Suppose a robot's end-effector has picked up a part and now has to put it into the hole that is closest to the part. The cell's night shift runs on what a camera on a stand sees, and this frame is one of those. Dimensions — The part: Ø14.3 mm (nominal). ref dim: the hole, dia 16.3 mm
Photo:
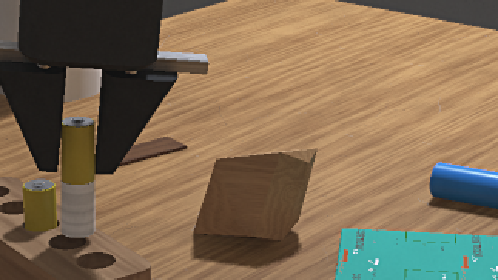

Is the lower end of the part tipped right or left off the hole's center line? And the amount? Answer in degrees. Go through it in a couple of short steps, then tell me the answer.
Lower end at (77, 232)
50 mm back along its center line: (77, 121)
If it were straight, that would be at (73, 121)
The difference has a component of 4.6 px right
At about 2.43 px/mm, that's 4.6 / 2.43 = 1.9 mm
Its rear end leans asin(1.9 / 50) = 2° that way, so its lower end points left
Answer: left, 2°
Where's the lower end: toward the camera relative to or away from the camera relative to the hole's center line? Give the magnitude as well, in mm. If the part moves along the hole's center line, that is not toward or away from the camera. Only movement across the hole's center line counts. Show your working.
Lower end at (77, 232), hole at (67, 241)
Gap along the axis ≈ 3.8 mm
Pushed straight in, it lands at (77, 240)
Its miss has a component of 1.0 px away from the camera
Scale that way ≈ 0.95 px/mm
Offset = 1.0 / 0.95 = 1.1 mm
Answer: away, 1.1 mm
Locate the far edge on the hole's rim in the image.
(67, 234)
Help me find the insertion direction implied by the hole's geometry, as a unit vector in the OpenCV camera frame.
[0.00, 0.95, 0.32]
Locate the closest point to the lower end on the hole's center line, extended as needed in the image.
(67, 233)
